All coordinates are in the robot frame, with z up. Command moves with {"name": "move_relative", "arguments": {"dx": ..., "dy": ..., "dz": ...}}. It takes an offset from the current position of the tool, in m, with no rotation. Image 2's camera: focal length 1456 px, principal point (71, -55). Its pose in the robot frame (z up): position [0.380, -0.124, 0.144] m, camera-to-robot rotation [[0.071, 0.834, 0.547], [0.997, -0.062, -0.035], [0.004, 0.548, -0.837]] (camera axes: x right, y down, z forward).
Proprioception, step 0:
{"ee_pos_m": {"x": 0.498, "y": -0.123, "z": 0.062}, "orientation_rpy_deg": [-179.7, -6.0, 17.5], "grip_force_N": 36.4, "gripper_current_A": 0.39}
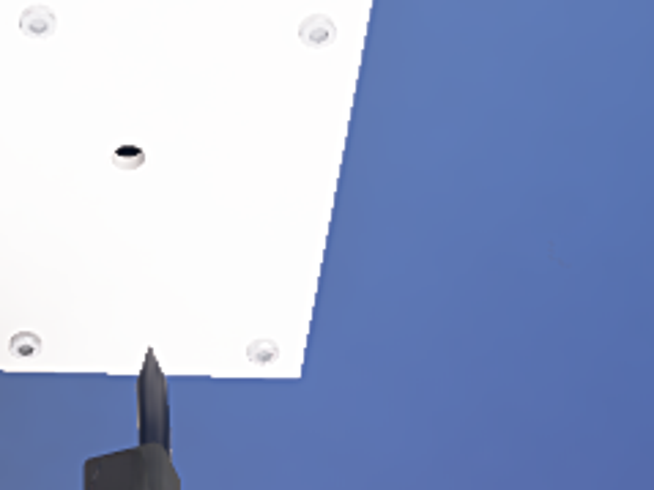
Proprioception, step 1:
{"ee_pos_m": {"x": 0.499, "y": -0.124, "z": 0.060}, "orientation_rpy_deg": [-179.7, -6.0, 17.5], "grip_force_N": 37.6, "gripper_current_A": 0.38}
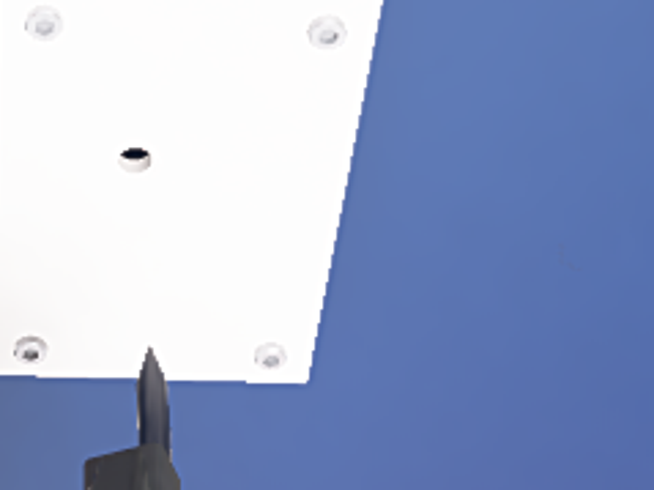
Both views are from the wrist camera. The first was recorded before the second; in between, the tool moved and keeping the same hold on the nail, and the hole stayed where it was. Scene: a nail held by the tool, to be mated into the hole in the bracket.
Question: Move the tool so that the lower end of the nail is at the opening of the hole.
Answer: {"name": "move_relative", "arguments": {"dx": -0.001, "dy": 0.000, "dz": -0.027}}
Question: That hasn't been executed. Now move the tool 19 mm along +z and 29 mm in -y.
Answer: {"name": "move_relative", "arguments": {"dx": 0.000, "dy": -0.029, "dz": 0.019}}
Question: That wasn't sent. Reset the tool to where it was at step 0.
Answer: {"name": "move_relative", "arguments": {"dx": -0.001, "dy": 0.001, "dz": 0.002}}
